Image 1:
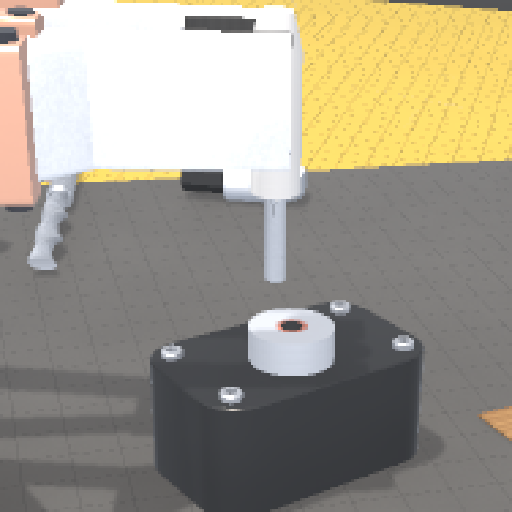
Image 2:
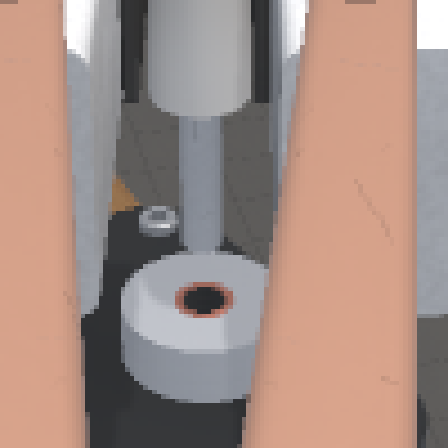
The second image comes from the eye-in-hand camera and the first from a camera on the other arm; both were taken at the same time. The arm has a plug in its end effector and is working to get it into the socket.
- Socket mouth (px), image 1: [291, 326]
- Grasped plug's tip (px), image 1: [275, 280]
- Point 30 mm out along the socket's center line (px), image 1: [293, 178]
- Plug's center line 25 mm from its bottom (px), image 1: [275, 154]
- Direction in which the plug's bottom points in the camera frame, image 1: [-0.04, 0.87, 0.49]
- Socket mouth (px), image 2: [204, 300]
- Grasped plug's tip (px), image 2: [201, 245]
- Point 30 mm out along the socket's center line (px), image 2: [201, 50]
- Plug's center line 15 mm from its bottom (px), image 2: [200, 118]
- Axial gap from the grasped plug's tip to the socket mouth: 9.5 mm
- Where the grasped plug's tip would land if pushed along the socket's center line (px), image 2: [202, 319]
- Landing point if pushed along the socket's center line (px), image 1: [274, 325]
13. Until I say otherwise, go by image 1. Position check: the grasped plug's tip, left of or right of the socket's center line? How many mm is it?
Left, 3.3 mm
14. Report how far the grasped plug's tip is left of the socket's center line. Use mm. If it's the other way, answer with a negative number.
3.3
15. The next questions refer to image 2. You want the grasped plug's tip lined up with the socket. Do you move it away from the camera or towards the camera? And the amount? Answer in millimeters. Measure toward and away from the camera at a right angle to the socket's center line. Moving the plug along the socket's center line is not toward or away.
Away, 3.3 mm
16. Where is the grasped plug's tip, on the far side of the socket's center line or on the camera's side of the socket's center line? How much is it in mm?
Camera's side, 3.3 mm
